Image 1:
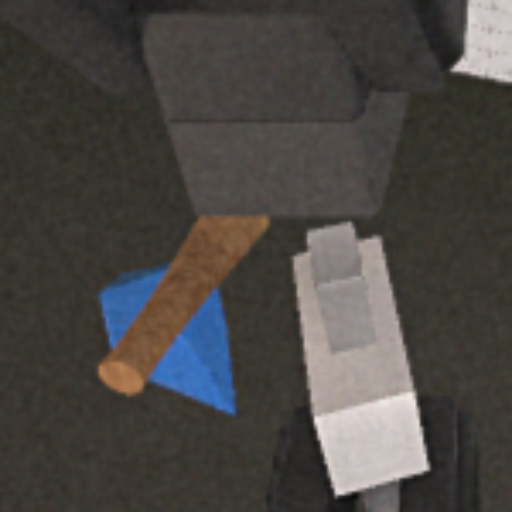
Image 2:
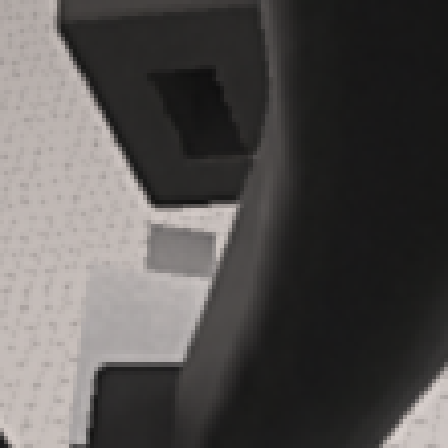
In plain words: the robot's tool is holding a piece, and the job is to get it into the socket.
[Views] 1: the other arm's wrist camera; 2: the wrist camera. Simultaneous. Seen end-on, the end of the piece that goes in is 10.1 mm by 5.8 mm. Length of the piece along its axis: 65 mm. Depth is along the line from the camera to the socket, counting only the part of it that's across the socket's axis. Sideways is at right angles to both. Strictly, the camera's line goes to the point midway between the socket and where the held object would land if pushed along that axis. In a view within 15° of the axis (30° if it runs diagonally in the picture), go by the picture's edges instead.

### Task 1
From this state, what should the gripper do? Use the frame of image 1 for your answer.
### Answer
Roll the piece 18 degrees counterclockwise, as seen from its back end. Then push it straight in.
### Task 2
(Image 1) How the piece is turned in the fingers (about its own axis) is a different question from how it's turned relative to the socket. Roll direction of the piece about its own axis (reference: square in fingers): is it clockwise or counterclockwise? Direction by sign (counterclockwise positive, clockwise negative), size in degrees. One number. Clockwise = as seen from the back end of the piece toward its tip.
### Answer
-13
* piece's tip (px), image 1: [333, 253]
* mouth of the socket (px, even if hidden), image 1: [310, 146]
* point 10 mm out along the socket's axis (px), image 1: [325, 210]
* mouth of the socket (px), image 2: [200, 117]
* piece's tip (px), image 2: [184, 264]
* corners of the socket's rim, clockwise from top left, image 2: [148, 75], [213, 69], [248, 156], [188, 161]
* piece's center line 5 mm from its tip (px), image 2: [180, 309]
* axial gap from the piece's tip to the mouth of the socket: 17.1 mm
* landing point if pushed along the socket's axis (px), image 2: [199, 117]
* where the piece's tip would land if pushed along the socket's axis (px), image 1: [309, 146]
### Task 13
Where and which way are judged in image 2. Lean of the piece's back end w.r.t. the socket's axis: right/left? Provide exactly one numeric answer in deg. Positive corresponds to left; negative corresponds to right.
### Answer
0
